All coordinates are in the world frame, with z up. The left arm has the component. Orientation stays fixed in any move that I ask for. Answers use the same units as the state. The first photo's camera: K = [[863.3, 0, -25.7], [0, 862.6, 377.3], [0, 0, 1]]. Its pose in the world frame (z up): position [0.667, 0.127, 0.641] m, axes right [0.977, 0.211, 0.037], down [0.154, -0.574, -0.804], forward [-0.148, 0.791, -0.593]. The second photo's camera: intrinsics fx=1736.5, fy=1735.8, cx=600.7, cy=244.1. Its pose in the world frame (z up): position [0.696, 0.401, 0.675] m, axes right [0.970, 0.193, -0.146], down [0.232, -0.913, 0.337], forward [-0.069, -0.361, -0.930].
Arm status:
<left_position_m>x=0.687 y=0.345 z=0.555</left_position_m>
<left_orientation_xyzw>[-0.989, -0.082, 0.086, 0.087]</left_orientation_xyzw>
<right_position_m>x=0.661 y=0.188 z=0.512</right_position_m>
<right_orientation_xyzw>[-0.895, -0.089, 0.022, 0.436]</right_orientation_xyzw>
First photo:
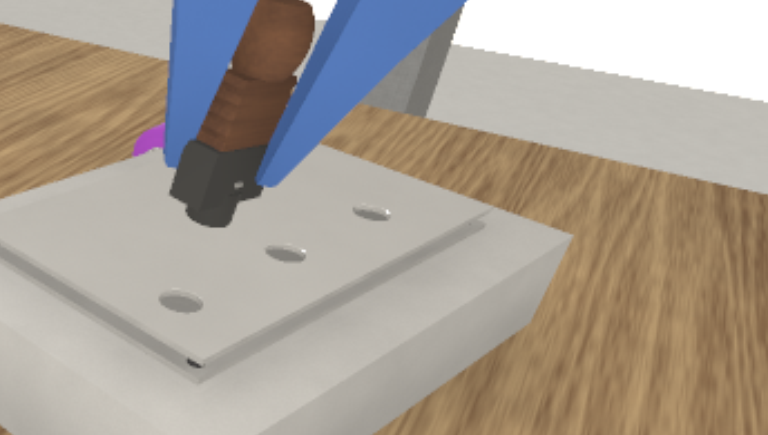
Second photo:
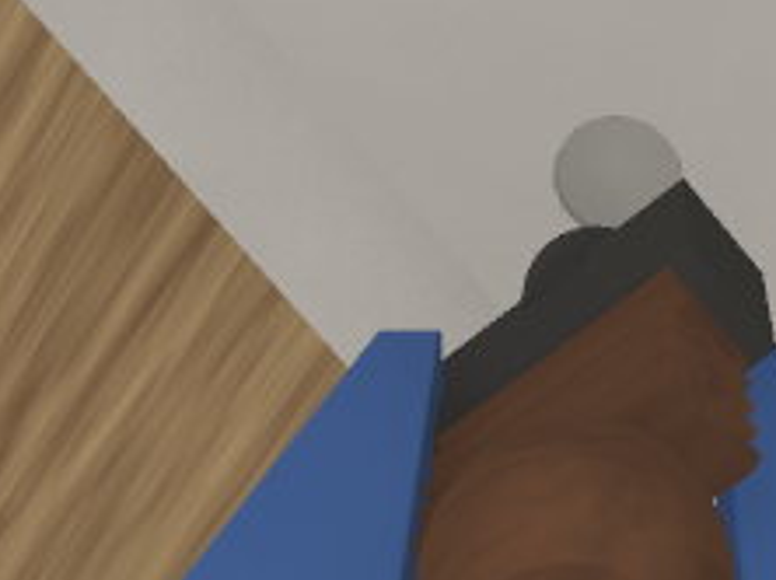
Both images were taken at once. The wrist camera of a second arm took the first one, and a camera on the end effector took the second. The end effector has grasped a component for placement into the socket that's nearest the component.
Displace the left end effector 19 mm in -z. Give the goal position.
x=0.687 y=0.345 z=0.536
